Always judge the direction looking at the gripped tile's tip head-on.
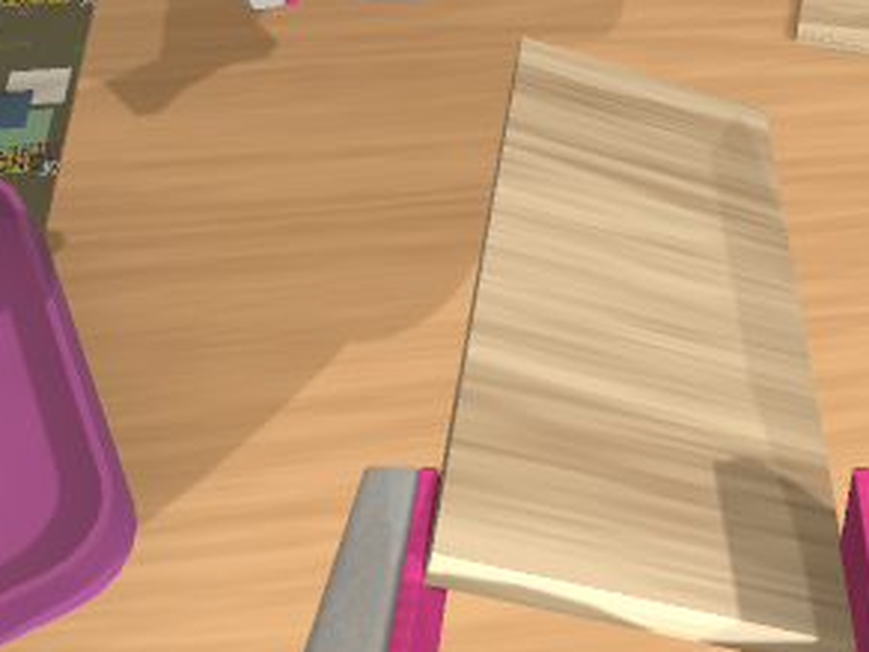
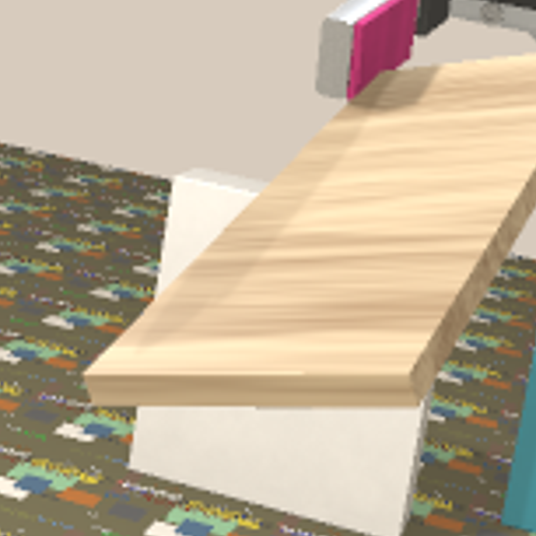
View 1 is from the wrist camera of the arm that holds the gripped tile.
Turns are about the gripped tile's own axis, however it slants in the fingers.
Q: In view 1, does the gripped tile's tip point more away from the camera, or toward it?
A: Away

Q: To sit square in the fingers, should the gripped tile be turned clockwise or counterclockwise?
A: Clockwise
